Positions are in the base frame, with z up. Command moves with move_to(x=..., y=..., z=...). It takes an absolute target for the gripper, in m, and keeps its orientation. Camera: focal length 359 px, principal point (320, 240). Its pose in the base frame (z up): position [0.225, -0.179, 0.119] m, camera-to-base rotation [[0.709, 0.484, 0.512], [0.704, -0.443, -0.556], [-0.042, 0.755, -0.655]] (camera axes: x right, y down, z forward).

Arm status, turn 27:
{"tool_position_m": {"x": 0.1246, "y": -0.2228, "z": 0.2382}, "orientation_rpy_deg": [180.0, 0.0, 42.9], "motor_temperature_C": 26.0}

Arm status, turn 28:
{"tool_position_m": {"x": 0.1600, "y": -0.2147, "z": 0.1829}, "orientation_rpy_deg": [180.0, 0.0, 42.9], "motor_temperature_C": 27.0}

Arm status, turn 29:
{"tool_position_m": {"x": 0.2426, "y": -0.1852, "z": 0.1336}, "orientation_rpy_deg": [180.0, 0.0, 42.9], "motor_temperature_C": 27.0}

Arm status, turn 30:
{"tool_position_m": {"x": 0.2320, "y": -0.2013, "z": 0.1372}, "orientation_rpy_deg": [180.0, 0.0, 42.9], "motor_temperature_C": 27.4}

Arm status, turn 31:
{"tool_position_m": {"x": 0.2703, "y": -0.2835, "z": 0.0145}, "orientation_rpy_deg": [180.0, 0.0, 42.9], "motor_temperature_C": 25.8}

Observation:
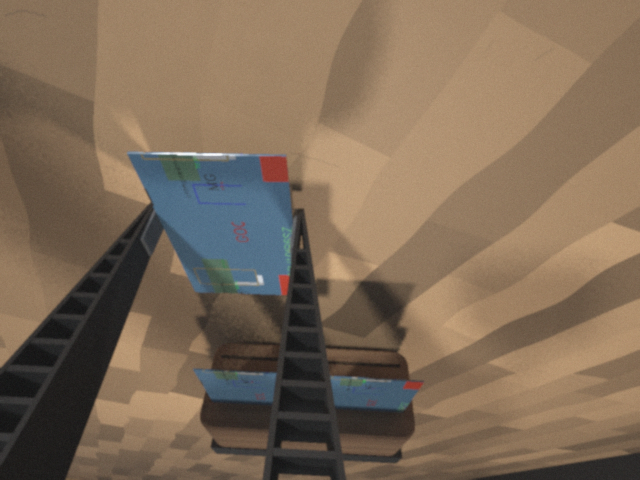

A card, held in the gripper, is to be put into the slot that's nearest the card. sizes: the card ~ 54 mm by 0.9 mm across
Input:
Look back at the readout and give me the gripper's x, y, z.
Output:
{"x": 0.2703, "y": -0.2835, "z": 0.0145}
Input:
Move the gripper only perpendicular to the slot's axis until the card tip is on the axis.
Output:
move_to(x=0.2703, y=-0.2835, z=0.0152)
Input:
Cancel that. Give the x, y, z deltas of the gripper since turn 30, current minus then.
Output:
{"x": 0.0383, "y": -0.0822, "z": -0.1227}
